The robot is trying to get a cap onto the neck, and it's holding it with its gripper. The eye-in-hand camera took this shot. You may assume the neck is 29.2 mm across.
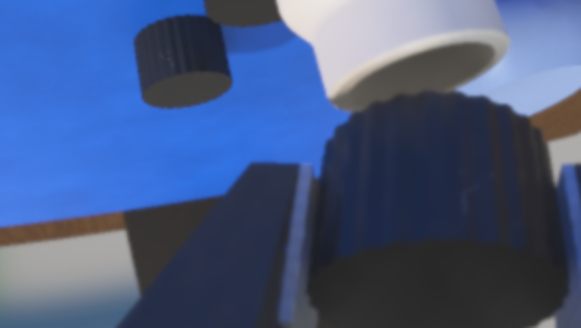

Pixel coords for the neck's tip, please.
[421, 77]
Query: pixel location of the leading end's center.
[436, 168]
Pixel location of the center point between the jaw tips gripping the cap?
[436, 199]
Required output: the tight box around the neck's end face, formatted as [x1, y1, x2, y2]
[333, 35, 507, 112]
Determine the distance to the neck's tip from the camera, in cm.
9.7 cm
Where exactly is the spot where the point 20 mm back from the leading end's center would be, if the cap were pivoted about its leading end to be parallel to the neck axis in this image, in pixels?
[477, 291]
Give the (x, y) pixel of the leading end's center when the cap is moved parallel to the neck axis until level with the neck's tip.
[410, 90]
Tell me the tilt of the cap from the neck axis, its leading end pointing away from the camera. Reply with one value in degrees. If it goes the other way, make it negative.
+30
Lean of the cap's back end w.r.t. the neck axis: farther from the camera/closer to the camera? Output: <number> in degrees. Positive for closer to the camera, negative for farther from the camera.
+30
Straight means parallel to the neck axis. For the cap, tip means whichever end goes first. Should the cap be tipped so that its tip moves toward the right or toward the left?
Its tip should move toward the left.
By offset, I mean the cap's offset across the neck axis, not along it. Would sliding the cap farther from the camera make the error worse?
Yes
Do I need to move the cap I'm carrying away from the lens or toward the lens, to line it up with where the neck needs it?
I need to move it toward the lens.
